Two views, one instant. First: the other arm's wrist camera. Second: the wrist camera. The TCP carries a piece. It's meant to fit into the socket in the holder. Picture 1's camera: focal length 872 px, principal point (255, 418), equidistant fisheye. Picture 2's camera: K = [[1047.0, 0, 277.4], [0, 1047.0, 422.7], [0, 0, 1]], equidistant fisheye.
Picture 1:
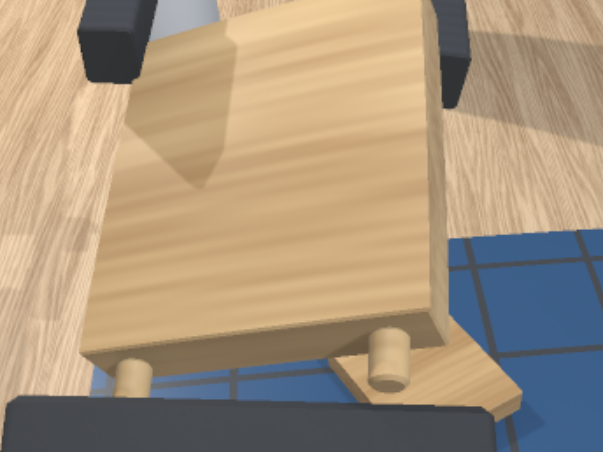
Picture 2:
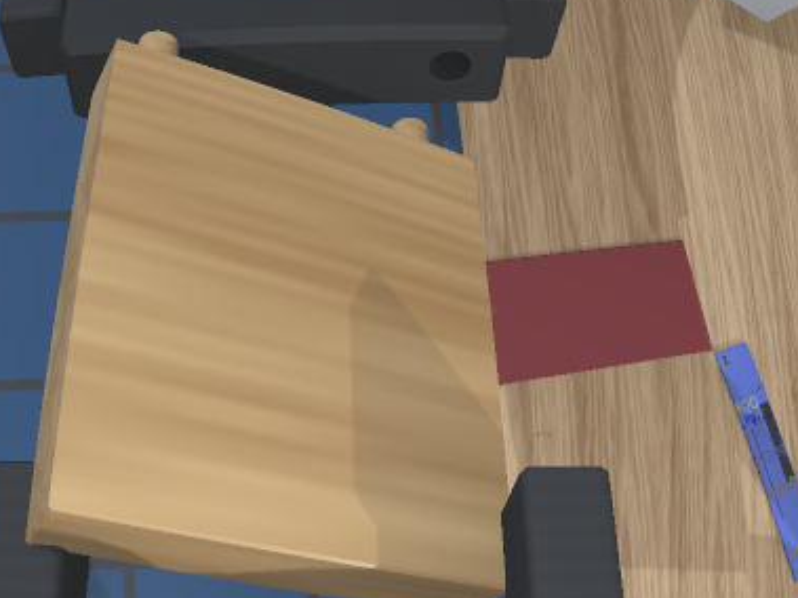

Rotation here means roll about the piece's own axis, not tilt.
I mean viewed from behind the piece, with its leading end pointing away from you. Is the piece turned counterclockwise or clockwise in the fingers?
Clockwise
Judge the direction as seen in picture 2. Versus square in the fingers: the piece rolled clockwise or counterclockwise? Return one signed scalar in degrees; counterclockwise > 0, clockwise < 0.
-25
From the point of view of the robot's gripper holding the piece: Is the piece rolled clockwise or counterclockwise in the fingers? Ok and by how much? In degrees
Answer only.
25° clockwise
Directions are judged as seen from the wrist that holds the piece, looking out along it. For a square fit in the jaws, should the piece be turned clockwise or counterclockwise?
Counterclockwise
